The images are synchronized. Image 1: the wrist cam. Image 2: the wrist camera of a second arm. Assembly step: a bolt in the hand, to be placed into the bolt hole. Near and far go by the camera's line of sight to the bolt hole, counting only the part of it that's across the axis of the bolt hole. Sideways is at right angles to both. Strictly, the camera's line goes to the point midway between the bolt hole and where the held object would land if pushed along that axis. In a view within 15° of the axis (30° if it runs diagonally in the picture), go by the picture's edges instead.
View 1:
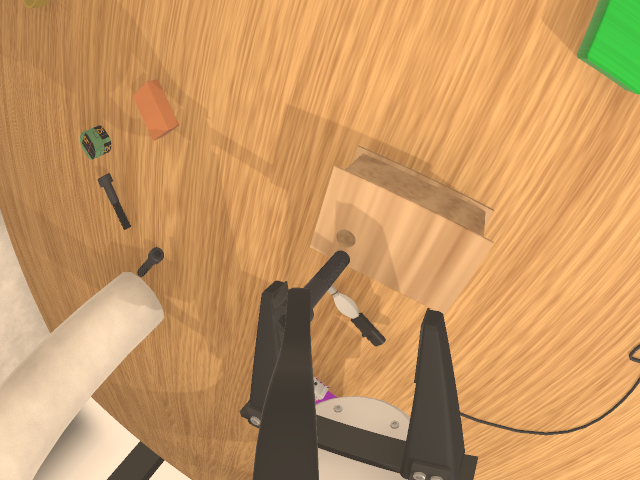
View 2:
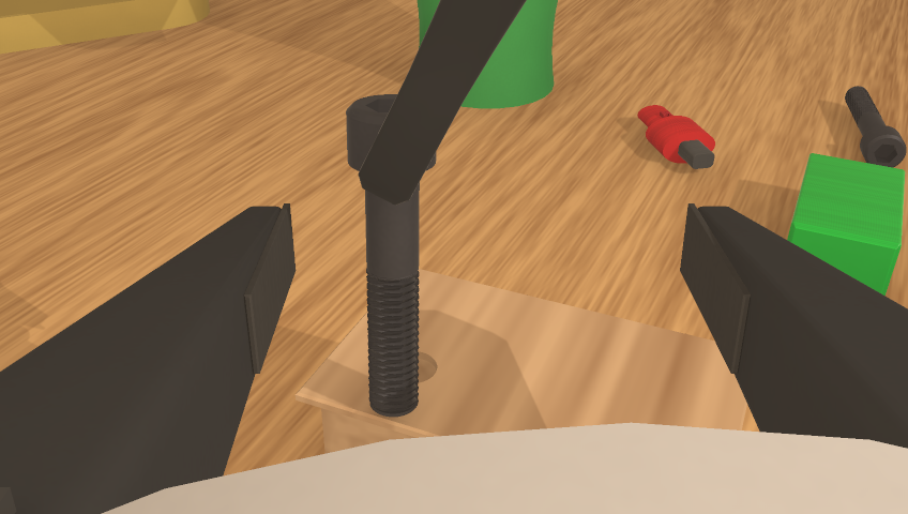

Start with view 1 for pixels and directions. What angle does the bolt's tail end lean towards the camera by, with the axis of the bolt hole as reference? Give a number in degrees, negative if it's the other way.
5
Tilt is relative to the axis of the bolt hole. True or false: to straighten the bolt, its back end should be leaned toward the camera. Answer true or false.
false
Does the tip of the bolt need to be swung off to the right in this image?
No.
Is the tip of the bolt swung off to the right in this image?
Yes.
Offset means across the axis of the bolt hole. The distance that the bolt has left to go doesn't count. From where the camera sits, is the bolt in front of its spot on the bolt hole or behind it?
behind
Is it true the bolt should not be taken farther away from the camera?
Yes
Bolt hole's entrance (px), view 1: (345, 238)
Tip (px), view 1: (342, 258)
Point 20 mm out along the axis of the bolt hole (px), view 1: (326, 264)
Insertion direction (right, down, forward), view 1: [0.42, -0.49, 0.76]
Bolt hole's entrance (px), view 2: (411, 366)
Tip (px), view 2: (393, 403)
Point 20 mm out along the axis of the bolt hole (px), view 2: (410, 268)
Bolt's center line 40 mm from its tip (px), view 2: (392, 169)
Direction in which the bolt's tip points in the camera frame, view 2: [-0.02, 0.90, 0.44]
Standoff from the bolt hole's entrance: 0.5 mm
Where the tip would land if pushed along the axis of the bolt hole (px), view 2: (393, 405)
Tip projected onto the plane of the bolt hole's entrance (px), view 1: (342, 257)
